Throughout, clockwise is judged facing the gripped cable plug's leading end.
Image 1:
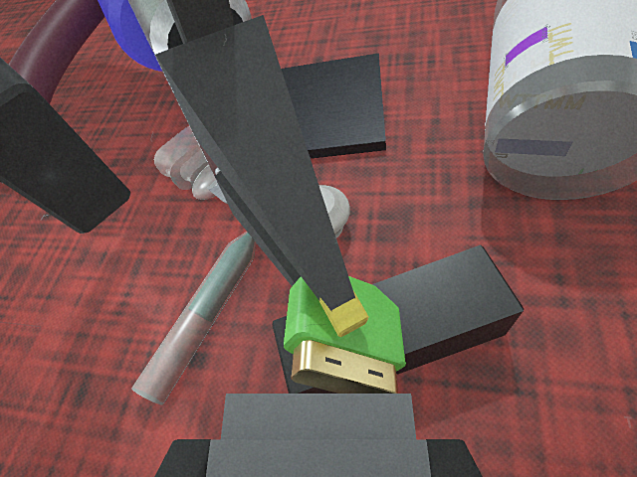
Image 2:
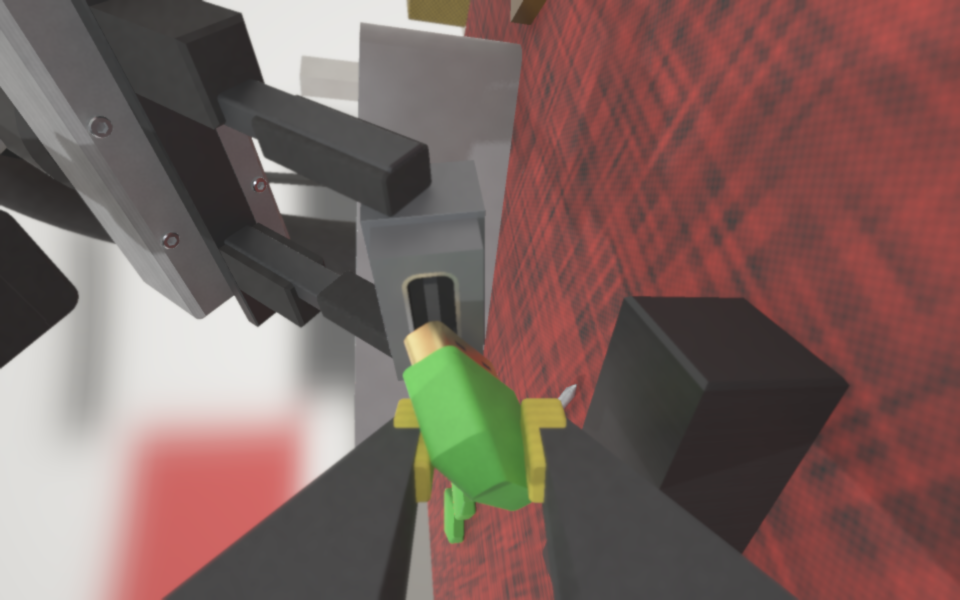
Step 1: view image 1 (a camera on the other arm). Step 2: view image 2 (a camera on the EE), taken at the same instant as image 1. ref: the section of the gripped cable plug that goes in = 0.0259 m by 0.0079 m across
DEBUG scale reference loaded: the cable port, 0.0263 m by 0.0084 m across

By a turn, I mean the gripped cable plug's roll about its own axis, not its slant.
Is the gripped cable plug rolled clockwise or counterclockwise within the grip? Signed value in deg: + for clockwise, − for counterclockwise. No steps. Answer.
27

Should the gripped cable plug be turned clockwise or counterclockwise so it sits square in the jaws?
Counterclockwise

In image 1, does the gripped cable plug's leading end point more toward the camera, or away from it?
Toward
